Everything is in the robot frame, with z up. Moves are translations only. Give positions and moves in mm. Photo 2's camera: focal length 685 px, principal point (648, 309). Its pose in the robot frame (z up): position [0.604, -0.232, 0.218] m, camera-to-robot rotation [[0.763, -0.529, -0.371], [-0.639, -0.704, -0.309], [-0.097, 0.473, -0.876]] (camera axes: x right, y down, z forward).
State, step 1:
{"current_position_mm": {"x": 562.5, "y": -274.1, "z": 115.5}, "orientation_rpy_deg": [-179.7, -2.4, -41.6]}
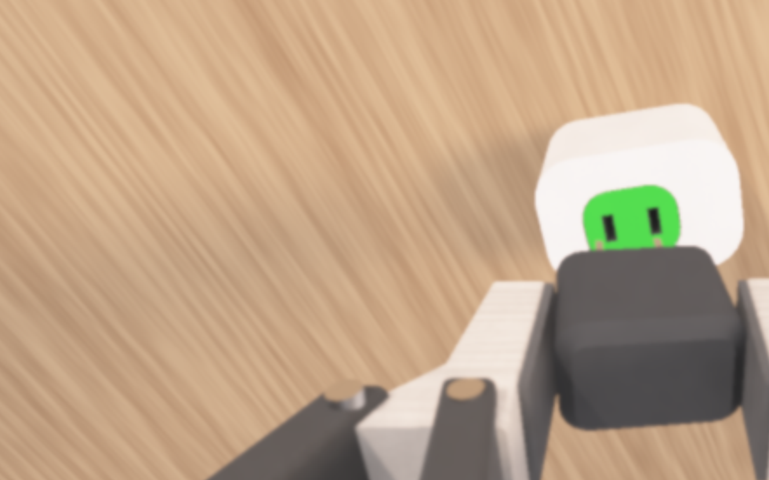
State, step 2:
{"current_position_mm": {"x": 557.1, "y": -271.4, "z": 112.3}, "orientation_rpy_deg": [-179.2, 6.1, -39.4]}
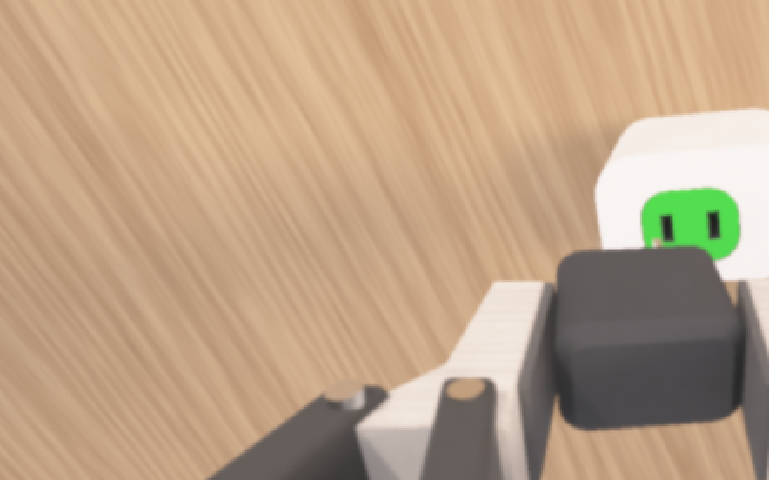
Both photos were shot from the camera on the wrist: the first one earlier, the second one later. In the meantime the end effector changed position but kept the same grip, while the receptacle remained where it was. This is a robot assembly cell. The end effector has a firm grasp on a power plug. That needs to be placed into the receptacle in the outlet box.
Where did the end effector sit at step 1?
{"x": 562.5, "y": -274.1, "z": 115.5}
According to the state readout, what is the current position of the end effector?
{"x": 557.1, "y": -271.4, "z": 112.3}
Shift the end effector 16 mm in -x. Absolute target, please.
{"x": 541.1, "y": -271.4, "z": 112.3}
